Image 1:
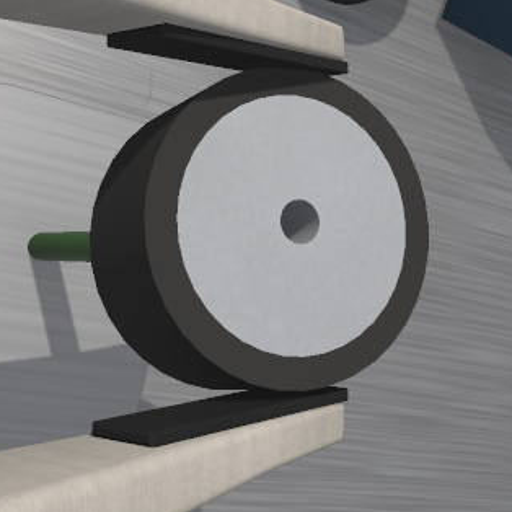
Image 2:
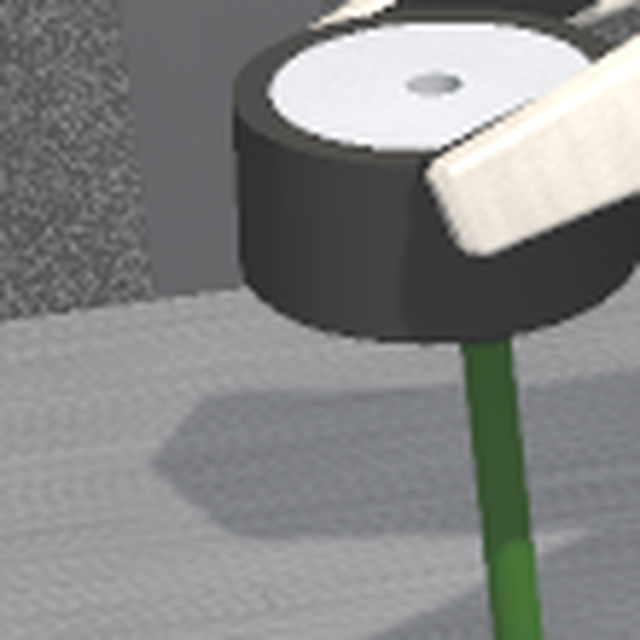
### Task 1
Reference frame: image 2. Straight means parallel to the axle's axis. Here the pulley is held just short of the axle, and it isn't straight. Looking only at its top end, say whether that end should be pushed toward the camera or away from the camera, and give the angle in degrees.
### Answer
Away from the camera, 5.5°
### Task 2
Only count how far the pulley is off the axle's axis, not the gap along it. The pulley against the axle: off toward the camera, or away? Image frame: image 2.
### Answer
toward the camera
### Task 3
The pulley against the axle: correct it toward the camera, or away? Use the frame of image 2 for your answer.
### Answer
away
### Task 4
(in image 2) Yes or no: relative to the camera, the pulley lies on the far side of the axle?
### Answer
No
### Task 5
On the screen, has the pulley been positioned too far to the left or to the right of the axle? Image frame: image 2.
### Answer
It has been positioned too far to the left.
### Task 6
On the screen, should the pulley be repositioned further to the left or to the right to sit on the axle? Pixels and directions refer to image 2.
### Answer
It should be repositioned further to the right.
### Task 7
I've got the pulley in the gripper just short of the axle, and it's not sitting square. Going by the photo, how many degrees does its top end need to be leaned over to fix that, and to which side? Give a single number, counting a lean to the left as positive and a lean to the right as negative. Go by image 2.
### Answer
3.9°
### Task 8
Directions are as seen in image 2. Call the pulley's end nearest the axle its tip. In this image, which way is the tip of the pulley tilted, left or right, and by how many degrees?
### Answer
Left, 3.9 degrees
